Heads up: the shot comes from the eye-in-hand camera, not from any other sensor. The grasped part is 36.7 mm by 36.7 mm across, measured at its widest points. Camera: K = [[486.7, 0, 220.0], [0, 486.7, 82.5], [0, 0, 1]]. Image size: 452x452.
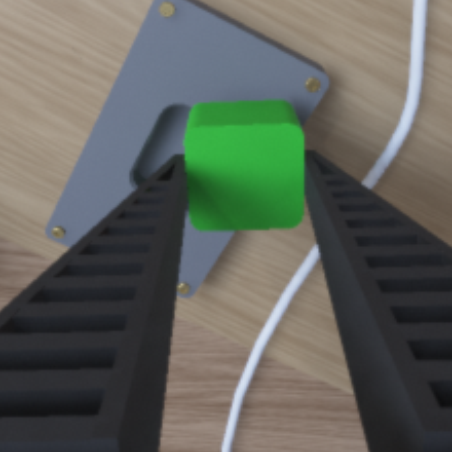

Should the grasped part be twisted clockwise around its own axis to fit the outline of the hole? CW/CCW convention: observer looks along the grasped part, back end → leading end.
yes

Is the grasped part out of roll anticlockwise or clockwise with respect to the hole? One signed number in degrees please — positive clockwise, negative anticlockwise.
-30.2

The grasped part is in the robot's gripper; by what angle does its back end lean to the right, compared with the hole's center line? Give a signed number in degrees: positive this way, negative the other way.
1.9

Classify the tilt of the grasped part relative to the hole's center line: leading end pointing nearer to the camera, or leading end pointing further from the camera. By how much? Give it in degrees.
3.1° further

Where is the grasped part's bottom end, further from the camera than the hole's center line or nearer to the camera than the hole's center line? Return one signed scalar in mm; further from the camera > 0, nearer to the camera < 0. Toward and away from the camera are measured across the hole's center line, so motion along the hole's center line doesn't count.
-13

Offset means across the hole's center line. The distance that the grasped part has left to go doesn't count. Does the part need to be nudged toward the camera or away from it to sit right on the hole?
Away from it
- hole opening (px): (195, 167)
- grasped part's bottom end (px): (242, 149)
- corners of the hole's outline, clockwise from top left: (171, 100), (268, 148), (218, 227), (126, 184)
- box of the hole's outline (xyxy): [126, 100, 268, 227]
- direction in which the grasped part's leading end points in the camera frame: [0.01, -0.29, 0.96]
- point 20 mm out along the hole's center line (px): (190, 196)
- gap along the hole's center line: 7 mm
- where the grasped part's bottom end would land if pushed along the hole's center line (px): (243, 140)
